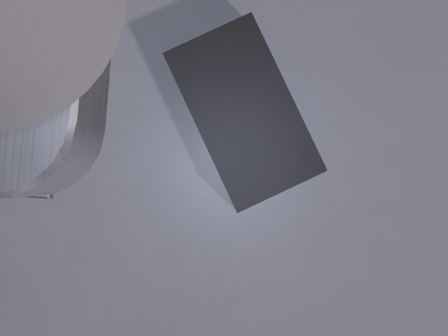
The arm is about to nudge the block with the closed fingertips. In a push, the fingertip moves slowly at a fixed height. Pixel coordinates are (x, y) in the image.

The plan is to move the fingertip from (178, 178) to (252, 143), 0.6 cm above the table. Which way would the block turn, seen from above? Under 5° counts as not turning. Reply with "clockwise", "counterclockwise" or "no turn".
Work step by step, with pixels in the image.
In the image, it goes mostly right.
The center of mass is at (243, 113).
The push's line passes below the center of mass.
Pushing right, below the center of mass, turns it counterclockwise.
Answer: counterclockwise
